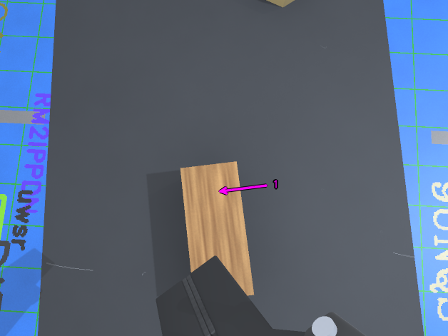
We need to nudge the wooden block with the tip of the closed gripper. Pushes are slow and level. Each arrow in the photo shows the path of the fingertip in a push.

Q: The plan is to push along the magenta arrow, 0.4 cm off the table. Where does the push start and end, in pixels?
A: From (266, 185) to (220, 191)

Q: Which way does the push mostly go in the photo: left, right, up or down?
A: left

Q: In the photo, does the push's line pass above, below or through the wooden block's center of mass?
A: Above it

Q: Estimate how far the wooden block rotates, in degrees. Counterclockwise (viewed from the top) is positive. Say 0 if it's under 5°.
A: 12
